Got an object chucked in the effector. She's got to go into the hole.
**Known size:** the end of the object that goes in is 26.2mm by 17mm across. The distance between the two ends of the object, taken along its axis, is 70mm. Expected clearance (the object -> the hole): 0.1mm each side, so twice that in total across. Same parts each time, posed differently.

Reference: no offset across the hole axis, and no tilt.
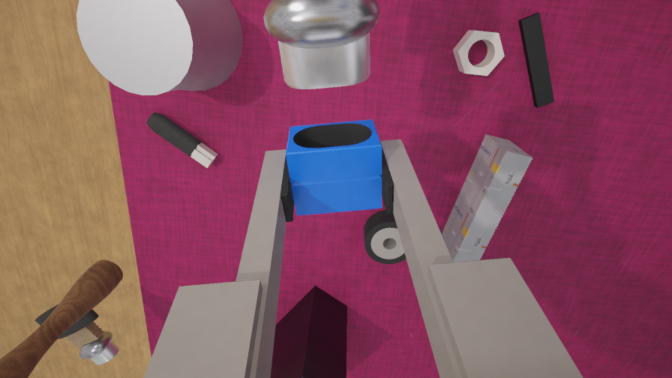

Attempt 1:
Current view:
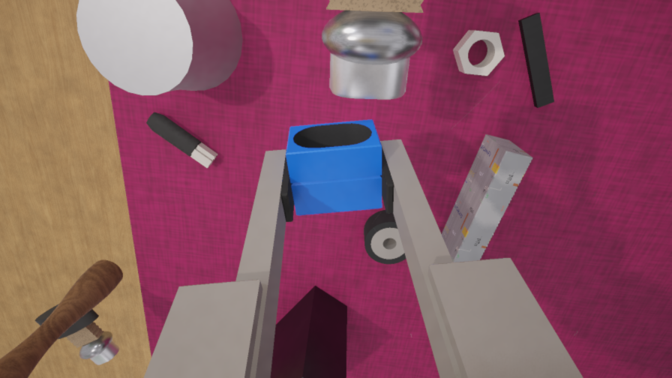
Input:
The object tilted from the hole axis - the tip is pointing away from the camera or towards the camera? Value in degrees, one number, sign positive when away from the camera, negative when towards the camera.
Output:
-4
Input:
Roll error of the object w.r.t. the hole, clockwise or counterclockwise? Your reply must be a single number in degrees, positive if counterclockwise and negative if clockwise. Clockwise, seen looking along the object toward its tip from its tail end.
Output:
-3
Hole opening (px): [332, 135]
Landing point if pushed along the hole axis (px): [367, 117]
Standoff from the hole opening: 0.9 cm

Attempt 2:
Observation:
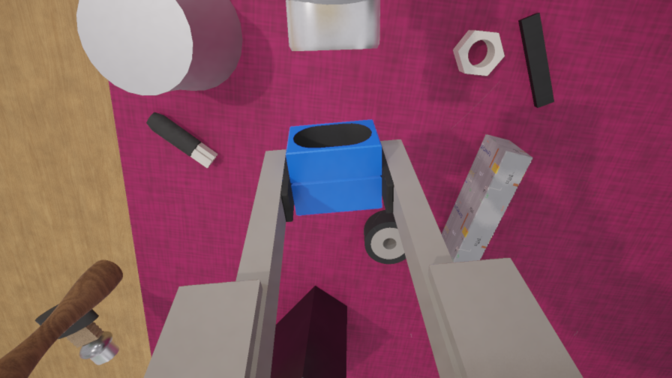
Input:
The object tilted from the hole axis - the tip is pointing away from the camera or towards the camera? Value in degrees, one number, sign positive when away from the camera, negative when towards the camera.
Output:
-12
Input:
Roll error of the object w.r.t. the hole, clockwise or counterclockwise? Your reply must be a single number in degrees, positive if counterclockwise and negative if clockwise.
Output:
2
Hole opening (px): [332, 135]
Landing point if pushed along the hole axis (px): [340, 134]
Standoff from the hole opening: 2.7 cm

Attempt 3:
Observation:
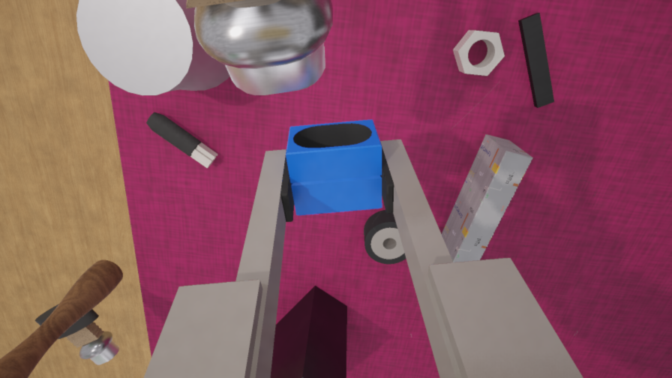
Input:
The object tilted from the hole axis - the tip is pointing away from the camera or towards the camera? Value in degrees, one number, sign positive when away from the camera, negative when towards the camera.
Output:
32
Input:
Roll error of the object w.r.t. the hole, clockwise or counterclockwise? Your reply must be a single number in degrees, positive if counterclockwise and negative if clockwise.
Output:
4
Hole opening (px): [332, 135]
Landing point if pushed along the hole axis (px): [291, 149]
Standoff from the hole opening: 2.5 cm

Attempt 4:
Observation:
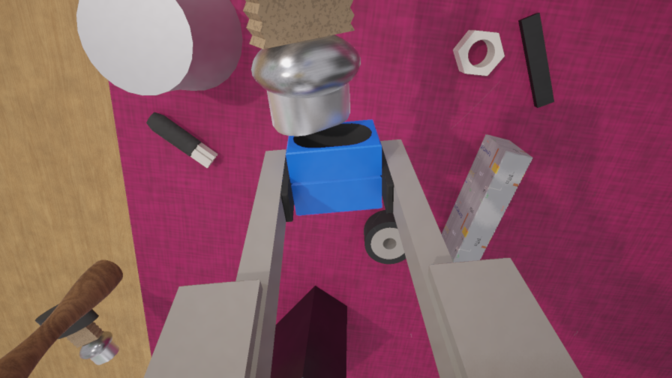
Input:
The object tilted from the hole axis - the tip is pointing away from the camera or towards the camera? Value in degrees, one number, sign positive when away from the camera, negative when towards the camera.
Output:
0
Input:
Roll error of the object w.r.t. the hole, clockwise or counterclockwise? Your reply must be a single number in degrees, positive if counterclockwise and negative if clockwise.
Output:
32
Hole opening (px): [332, 135]
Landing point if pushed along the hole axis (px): [314, 137]
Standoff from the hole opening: 0.6 cm

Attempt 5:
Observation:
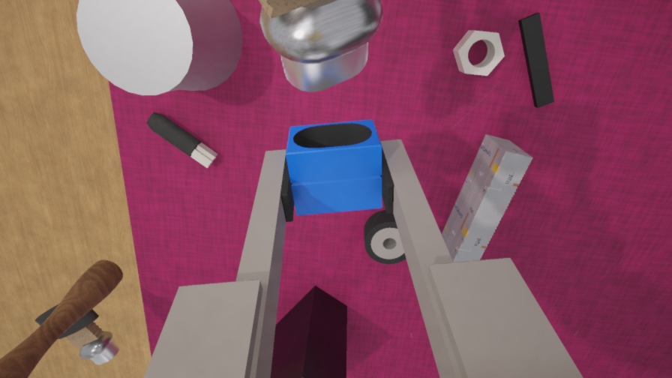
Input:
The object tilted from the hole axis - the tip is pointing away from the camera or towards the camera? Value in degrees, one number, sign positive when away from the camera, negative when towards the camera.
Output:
29
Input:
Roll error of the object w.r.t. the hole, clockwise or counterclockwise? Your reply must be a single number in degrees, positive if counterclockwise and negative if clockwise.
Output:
23
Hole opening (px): [332, 135]
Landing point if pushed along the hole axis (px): [332, 131]
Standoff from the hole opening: 2.2 cm

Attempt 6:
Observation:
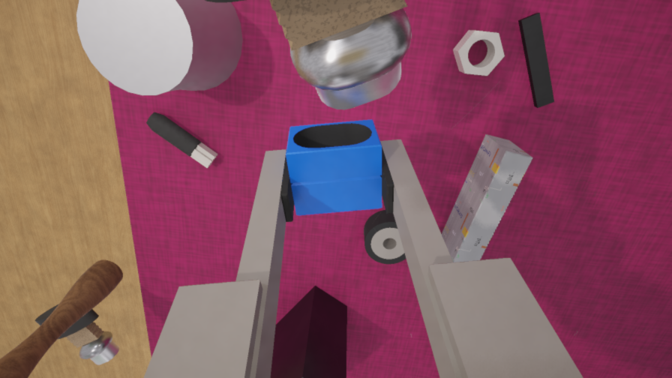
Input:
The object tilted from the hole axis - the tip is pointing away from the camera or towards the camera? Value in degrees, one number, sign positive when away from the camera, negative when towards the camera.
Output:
34
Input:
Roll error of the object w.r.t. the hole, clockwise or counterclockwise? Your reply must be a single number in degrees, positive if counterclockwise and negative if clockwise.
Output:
8
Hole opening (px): [332, 135]
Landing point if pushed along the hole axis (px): [361, 132]
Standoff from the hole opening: 1.7 cm

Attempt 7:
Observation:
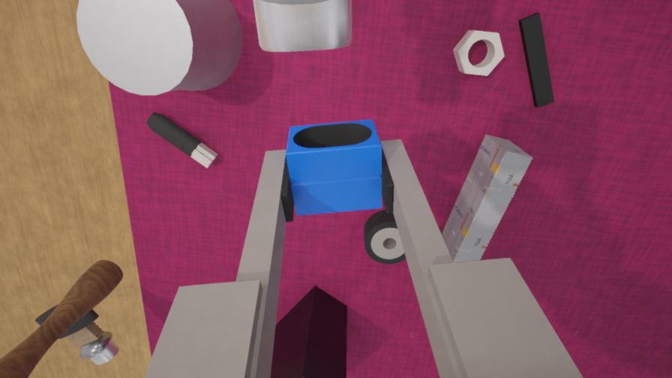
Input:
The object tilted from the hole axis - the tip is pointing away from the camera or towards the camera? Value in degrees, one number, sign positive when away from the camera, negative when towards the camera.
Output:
-4
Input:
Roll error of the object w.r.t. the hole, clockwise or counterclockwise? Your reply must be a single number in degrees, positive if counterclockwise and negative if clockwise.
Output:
0
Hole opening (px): [332, 135]
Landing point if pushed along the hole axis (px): [317, 139]
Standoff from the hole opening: 2.9 cm
